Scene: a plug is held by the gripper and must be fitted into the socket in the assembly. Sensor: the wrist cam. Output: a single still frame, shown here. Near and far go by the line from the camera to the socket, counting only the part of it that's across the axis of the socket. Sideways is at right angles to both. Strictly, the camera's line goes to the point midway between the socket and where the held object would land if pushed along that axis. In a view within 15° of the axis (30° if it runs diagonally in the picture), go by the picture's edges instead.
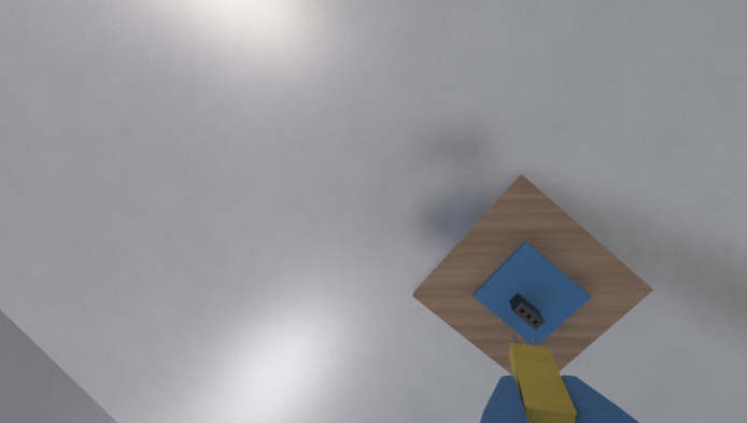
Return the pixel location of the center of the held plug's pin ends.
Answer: (524, 337)
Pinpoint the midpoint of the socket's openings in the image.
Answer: (529, 317)
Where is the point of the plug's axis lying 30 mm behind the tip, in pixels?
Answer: (545, 407)
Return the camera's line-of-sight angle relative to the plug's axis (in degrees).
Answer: 32°
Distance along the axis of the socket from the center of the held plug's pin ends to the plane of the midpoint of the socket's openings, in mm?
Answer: 16.8 mm
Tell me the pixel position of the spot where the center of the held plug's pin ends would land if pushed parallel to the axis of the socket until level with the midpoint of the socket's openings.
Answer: (514, 311)
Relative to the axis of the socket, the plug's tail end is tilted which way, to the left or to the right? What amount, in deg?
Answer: left, 1°
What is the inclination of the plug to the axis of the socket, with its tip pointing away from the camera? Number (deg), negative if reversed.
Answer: 4
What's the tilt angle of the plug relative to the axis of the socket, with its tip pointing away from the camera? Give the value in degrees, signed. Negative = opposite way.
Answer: 4
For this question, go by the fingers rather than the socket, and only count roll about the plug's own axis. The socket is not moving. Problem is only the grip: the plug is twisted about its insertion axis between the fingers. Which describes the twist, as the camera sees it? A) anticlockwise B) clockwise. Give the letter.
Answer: B
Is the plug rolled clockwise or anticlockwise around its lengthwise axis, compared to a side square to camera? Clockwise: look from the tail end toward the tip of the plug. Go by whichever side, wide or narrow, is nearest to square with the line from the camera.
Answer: clockwise
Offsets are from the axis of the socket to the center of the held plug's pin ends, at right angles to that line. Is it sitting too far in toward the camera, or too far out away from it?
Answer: Too far in toward the camera
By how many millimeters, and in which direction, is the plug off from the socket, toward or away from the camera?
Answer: 4.2 mm toward the camera
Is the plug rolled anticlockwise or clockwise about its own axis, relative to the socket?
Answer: anticlockwise
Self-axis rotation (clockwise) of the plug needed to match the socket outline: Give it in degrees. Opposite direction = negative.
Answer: 36
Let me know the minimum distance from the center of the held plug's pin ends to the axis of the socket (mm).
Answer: 6.1 mm
